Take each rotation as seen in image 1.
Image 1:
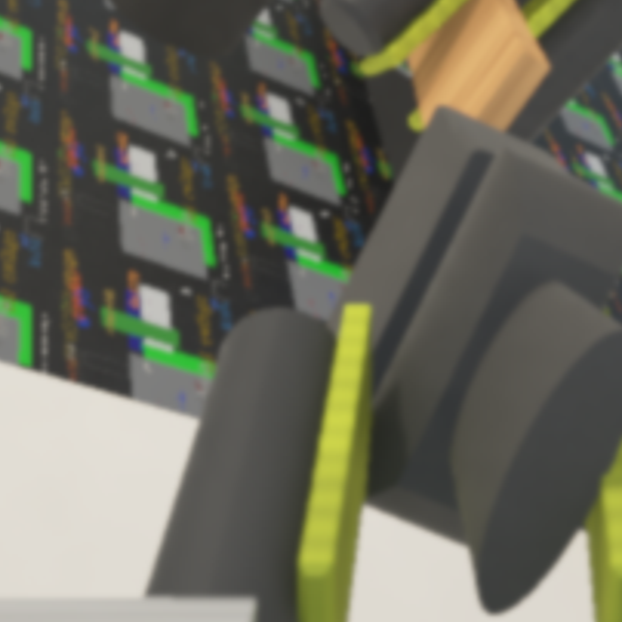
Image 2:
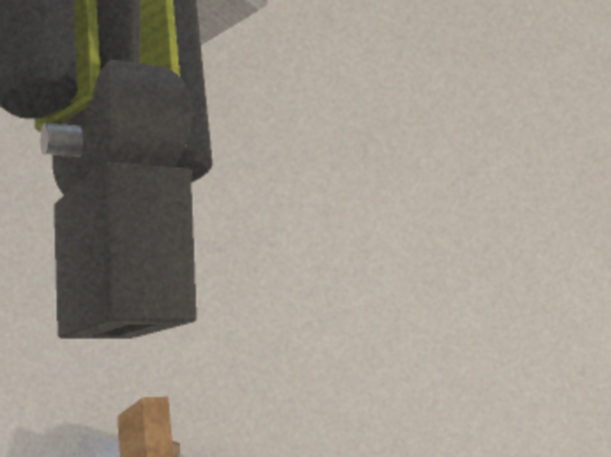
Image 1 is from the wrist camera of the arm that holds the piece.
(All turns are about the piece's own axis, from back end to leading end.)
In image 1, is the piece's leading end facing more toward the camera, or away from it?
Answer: Away
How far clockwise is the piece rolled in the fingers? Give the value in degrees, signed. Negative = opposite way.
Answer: 26
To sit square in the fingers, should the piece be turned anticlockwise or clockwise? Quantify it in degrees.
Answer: Anticlockwise, 26°
